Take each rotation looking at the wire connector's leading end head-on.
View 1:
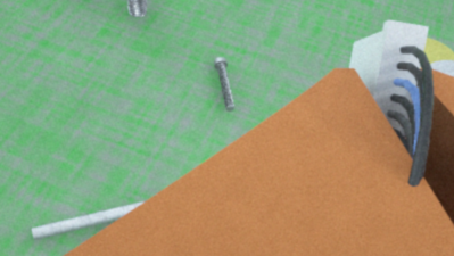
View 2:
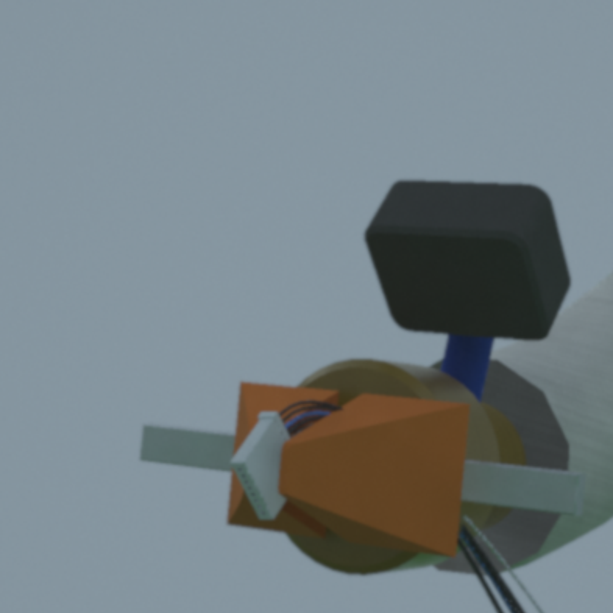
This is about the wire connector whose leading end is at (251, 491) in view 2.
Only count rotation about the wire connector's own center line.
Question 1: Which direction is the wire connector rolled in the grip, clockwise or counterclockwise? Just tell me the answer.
counterclockwise
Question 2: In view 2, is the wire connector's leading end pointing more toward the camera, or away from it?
toward
